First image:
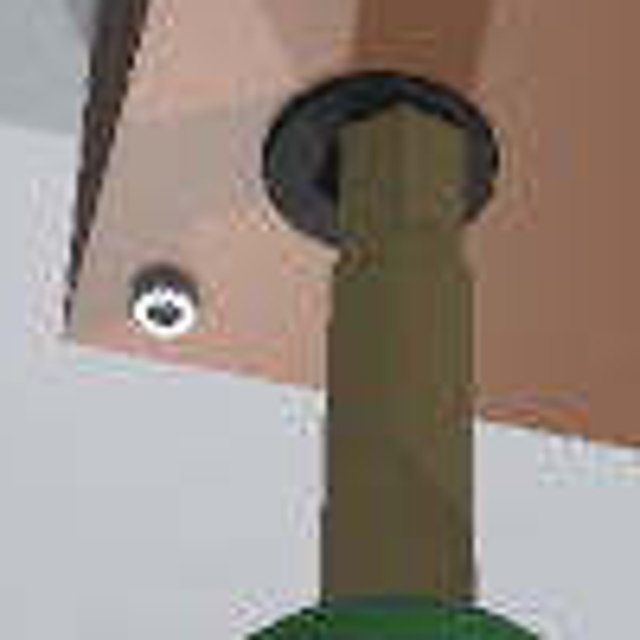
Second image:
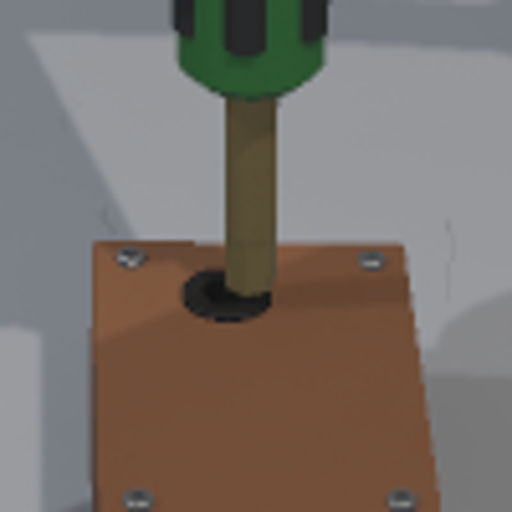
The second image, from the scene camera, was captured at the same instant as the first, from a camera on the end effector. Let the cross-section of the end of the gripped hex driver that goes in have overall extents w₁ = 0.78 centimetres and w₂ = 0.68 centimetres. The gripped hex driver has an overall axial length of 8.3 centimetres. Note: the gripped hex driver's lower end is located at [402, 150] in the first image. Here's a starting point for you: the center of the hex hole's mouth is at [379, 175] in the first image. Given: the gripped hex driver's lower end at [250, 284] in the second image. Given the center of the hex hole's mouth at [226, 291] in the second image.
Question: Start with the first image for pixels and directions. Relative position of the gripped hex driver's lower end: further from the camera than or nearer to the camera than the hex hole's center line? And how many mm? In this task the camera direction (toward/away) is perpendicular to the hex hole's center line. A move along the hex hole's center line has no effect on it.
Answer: Nearer, 3.3 mm

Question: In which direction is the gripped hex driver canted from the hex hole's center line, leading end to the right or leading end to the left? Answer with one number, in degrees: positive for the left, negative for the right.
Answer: -1

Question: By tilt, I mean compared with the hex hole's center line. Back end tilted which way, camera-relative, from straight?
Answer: Away from the camera.

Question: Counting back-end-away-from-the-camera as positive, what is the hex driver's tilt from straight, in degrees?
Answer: 2 degrees

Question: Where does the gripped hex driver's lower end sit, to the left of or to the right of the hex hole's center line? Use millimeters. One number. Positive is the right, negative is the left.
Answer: 1.3

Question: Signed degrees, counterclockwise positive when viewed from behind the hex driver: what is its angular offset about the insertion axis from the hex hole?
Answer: +15
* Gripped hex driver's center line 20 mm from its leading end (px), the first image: [399, 422]
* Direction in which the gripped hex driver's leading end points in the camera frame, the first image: [0.01, -0.82, 0.58]
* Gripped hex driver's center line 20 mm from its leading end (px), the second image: [250, 171]
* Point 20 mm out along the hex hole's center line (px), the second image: [232, 178]
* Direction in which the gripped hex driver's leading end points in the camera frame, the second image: [-0.05, 0.85, 0.52]
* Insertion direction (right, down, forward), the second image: [-0.09, 0.85, 0.52]
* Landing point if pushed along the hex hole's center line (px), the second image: [250, 292]
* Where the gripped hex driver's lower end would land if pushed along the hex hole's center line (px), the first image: [402, 132]

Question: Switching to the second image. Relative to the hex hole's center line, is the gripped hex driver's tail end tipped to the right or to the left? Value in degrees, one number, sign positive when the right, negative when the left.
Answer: -2

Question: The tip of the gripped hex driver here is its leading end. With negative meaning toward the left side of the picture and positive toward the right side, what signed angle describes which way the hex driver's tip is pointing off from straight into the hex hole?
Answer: +2°
